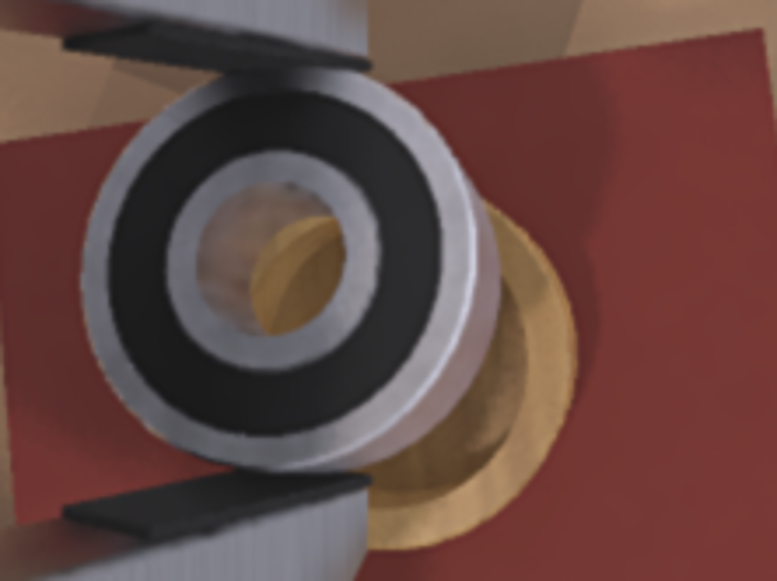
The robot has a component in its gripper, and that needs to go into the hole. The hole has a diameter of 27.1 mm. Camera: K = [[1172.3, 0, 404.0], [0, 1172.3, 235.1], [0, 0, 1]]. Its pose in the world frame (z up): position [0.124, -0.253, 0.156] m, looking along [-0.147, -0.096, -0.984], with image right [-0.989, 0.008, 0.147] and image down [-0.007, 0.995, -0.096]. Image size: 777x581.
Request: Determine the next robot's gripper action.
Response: Swing the component's back end 2.4° right and 8.7° toward the bottom of the picture, pivoting on its leading end. Move the component 6 mm toward the bottom of the picture. Then push it straight in.
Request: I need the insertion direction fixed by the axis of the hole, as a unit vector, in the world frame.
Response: [-0.33, -0.03, -0.94]
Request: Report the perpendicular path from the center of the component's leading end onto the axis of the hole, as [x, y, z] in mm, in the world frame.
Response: [0.2, 6.3, -0.3]
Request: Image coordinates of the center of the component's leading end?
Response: (317, 285)
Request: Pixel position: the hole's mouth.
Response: (378, 358)
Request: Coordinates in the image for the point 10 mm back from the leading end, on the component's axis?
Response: (270, 258)
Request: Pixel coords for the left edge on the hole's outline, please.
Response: (236, 357)
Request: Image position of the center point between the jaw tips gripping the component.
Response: (326, 271)
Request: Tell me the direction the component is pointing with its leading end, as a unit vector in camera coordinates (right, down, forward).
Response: [0.23, 0.21, 0.95]
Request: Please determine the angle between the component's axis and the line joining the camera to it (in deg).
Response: 19.9°
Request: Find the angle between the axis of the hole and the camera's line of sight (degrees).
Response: 12.3°
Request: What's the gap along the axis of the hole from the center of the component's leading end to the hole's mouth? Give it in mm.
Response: Hard to tell from nearly end-on: about 20 to 32 mm. A side view would settle it.
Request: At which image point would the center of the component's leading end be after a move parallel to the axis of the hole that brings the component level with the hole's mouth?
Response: (381, 289)
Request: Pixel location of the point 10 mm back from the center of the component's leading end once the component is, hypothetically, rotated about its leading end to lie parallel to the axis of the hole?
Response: (276, 282)
